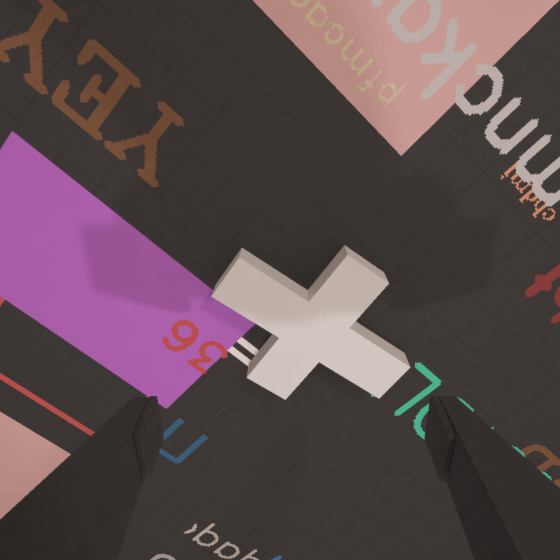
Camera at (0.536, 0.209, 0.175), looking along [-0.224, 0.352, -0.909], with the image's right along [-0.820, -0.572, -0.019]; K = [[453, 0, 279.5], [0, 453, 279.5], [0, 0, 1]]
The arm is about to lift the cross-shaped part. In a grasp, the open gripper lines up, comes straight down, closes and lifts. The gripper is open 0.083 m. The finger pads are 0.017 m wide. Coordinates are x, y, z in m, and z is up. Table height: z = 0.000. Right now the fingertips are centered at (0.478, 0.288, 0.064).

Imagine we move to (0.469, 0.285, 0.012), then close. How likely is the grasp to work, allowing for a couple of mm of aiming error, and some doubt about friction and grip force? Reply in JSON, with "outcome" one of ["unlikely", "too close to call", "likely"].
{"outcome": "too close to call"}
